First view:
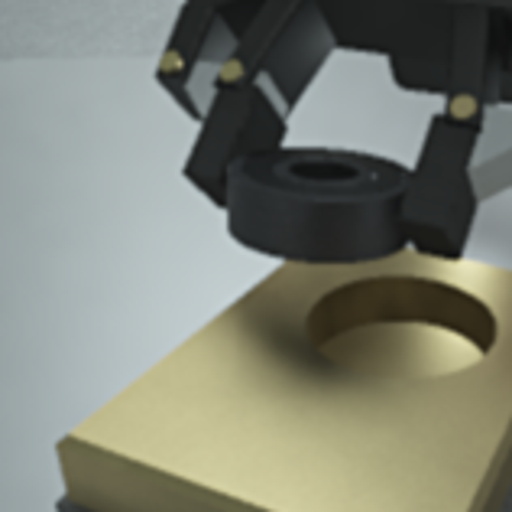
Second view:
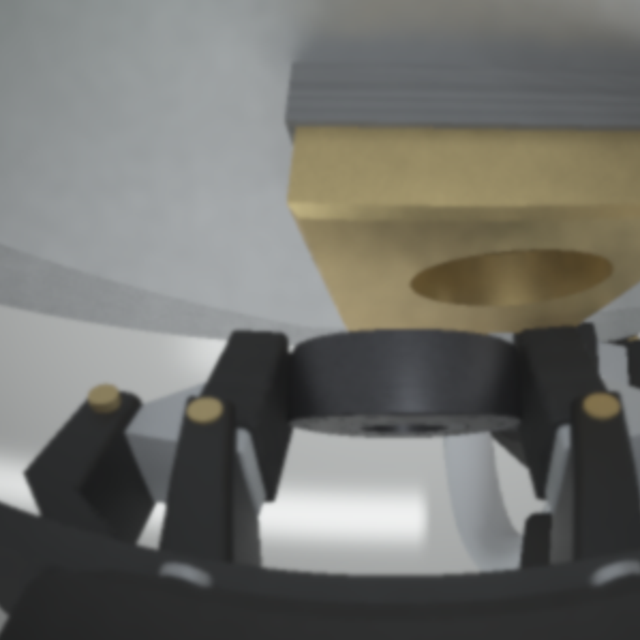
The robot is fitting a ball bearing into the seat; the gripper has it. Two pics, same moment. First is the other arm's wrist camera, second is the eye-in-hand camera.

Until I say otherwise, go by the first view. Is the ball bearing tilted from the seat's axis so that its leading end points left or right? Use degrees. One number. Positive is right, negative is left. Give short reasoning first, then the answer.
Leading end at (321, 228)
10 mm back along its center line: (323, 179)
If it were straight, that would be at (320, 180)
The difference has a component of 3.2 px right
At about 5.24 px/mm, that's 3.2 / 5.24 = 0.6 mm
Its back end leans asin(0.6 / 10) = 3° that way, so its leading end points left
Final answer: -3

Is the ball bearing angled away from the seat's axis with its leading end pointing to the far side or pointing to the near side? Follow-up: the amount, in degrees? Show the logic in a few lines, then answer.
Leading end at (321, 228)
10 mm back along its center line: (323, 179)
If it were straight, that would be at (320, 180)
The difference has a component of 1.7 px to the far side
At about 1.94 px/mm, that's 1.7 / 1.94 = 0.9 mm
Its back end leans asin(0.9 / 10) = 5° that way, so its leading end points to the near side
Final answer: near side, 5°

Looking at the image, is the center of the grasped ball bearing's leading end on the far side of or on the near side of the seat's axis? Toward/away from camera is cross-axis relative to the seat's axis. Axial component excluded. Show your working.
The first view: leading end at (321, 228), seat at (401, 321)
The second view: leading end at (403, 359), seat at (512, 282)
Let g be the gap along the axis, d the offset away from the first view's camera, and s the offset to the right in the first view
s ≈ -15.8 mm
In the first view it looks 17.6 mm out along the axis: 0.85 g + 0.53 d + 0.03 s = 17.6
In the second view it looks 11.5 mm out along the axis: 0.97 g - 0.25 d - 0.06 s = 11.5
Solving: g = 13.9 mm, d = 11.8 mm
Final answer: far side
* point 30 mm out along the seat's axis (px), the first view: (406, 173)
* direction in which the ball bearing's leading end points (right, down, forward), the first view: [-0.08, 0.92, 0.39]
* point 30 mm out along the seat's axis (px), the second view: (520, 450)
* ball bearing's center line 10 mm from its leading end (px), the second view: (404, 418)
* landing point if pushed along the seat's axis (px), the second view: (404, 277)
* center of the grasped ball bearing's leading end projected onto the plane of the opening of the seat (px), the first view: (322, 290)
